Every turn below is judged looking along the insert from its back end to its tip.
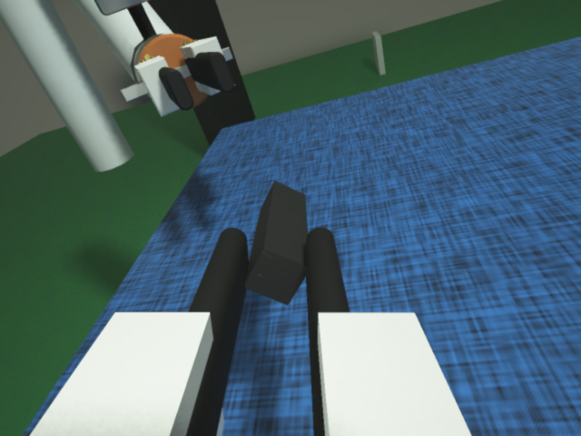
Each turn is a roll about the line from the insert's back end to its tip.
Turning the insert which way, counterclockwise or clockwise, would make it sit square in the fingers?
counterclockwise
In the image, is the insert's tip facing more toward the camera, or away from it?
away
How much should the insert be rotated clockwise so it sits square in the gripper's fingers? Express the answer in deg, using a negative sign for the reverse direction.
-26.8
